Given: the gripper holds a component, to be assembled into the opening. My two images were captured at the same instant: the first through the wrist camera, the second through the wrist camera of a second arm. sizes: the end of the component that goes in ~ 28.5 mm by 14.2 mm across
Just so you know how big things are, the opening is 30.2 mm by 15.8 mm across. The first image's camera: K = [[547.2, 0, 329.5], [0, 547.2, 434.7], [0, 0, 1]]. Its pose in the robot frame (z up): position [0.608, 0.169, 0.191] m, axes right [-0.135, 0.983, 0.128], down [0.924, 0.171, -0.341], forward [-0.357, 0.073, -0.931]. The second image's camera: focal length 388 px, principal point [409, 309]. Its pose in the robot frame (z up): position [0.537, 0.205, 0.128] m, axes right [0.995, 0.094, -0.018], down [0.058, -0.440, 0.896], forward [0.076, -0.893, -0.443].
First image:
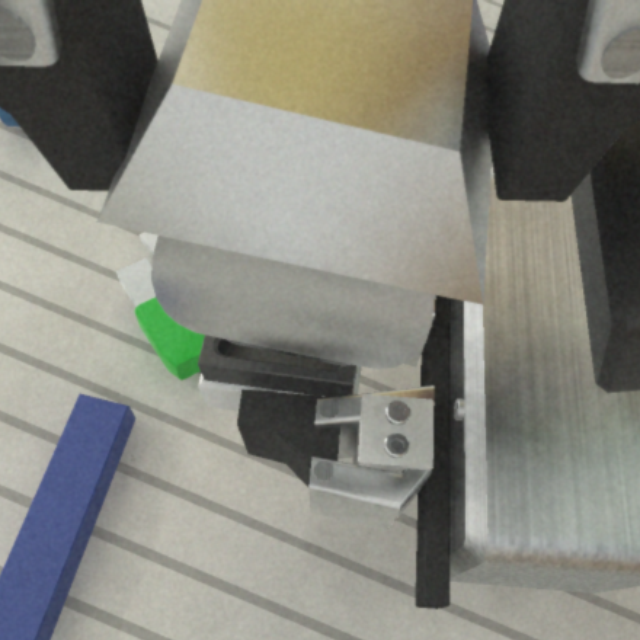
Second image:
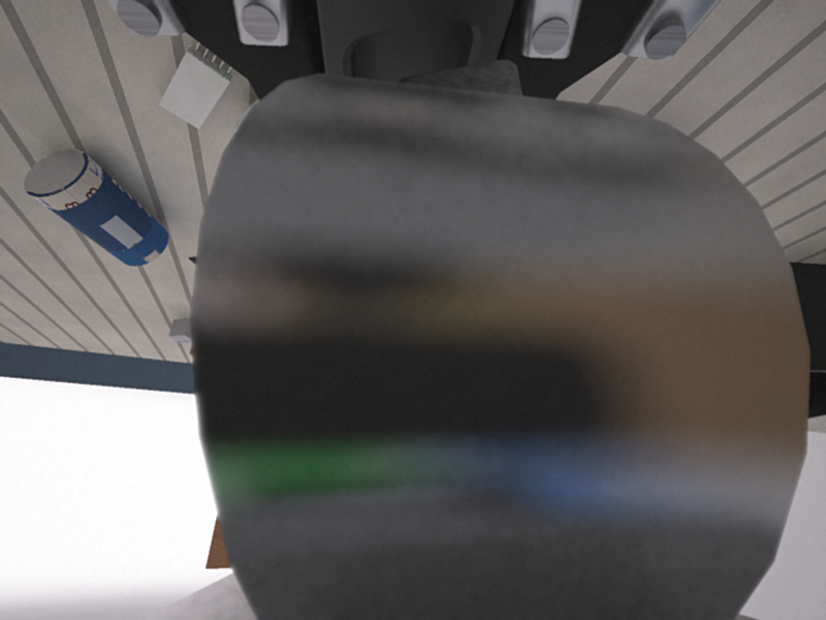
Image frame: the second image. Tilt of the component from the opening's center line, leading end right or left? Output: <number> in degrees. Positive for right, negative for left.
0

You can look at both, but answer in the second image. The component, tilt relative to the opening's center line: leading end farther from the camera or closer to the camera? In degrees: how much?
Farther, 6°

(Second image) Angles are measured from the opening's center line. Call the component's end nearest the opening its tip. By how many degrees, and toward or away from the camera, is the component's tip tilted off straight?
6 degrees, away from the camera.

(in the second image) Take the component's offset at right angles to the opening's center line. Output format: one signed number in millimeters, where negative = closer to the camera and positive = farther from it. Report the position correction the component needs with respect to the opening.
3.2

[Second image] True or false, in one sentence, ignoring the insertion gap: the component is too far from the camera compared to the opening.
False, it is not too far from the camera.
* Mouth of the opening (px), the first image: [283, 332]
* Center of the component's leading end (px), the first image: [293, 328]
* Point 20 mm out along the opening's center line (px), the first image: [278, 281]
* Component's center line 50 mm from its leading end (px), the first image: [321, 142]
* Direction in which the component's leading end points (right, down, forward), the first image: [-0.14, 0.33, 0.93]
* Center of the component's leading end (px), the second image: [435, 153]
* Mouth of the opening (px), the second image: [404, 120]
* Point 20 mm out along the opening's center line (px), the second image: [400, 231]
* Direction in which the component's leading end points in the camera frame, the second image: [0.01, -0.89, 0.45]
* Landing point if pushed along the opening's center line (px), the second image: [434, 103]
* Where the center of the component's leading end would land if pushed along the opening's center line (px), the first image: [295, 349]

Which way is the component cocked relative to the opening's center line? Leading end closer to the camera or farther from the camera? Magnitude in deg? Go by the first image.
Farther, 1°
